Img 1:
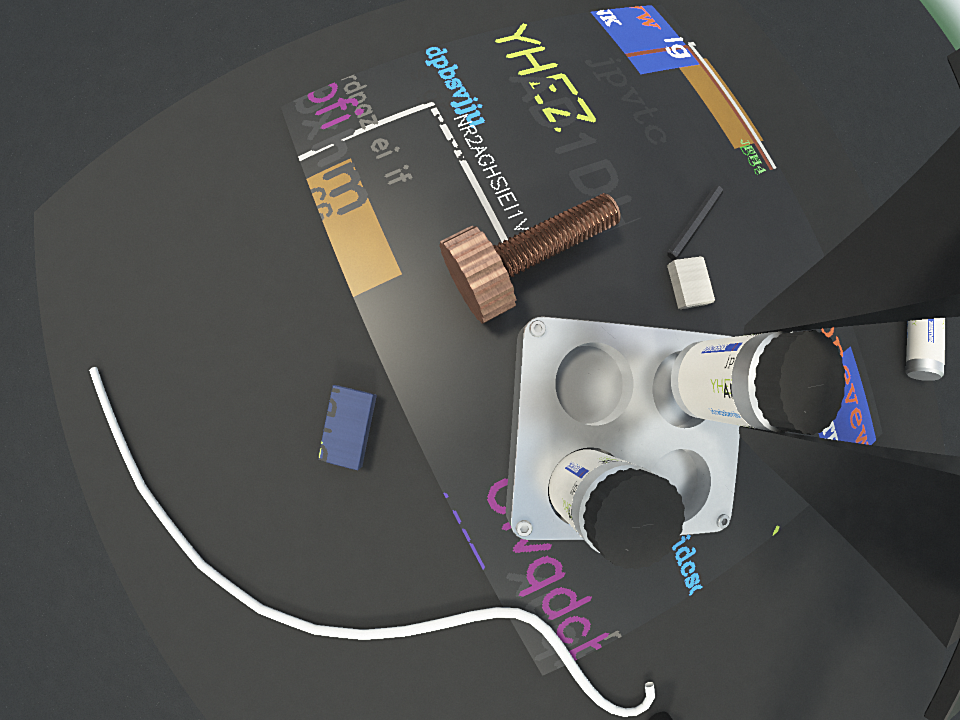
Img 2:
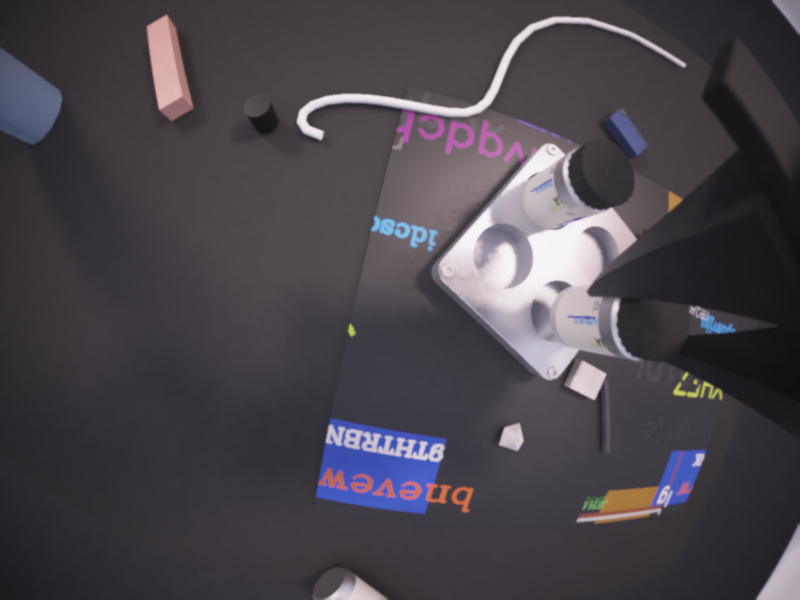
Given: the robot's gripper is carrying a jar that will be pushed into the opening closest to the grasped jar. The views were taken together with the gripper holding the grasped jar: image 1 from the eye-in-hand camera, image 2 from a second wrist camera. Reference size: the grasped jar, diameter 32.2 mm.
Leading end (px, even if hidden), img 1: [700, 379]
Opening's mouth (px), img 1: [686, 389]
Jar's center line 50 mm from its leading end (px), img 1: [776, 381]
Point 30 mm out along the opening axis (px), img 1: [723, 387]
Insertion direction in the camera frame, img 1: [-0.06, 0.08, 0.99]
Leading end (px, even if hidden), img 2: [574, 317]
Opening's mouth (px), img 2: [558, 311]
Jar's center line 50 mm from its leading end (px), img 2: [634, 319]
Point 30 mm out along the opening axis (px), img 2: [589, 314]
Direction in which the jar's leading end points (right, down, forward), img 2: [-0.06, 0.03, 1.00]
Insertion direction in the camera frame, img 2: [-0.10, -0.01, 0.99]
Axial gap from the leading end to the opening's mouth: 12.4 mm
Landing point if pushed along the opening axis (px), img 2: [562, 316]
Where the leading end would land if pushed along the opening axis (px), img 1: [686, 380]

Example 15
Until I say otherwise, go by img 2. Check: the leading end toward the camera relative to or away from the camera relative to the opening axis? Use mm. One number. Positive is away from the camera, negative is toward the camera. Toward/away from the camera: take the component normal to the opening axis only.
3.0

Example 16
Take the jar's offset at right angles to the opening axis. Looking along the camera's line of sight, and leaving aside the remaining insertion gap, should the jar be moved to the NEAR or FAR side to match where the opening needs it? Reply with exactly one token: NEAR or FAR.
NEAR

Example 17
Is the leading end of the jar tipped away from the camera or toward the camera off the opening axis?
Away

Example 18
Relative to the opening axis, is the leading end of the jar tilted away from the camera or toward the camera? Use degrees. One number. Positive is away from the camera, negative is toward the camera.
3

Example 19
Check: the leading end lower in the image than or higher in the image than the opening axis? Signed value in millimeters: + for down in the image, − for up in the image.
2.3

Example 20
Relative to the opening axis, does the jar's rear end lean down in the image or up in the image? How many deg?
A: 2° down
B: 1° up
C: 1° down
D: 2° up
D

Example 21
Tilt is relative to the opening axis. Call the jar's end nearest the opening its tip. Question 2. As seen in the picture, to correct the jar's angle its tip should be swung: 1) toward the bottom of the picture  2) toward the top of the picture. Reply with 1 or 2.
2
